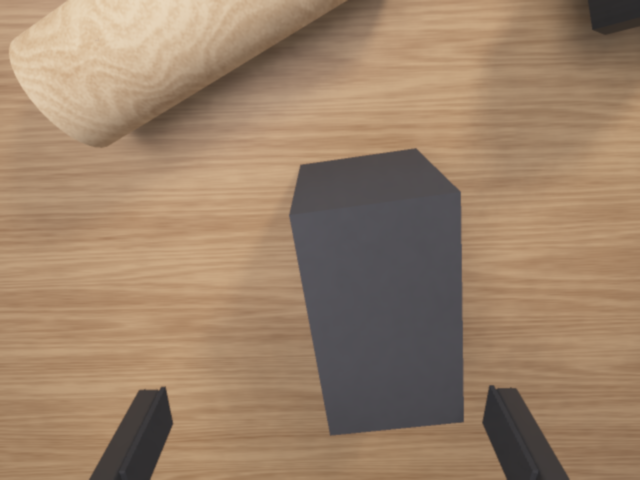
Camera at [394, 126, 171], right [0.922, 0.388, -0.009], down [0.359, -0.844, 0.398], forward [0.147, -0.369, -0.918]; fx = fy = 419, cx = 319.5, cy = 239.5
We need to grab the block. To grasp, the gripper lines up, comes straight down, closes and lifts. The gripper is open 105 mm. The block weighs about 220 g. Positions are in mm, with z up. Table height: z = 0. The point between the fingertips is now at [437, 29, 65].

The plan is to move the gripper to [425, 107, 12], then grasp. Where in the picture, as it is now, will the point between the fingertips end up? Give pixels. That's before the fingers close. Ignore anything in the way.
[379, 142]

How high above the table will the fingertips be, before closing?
12 mm

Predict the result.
It slips out as the fingers close.
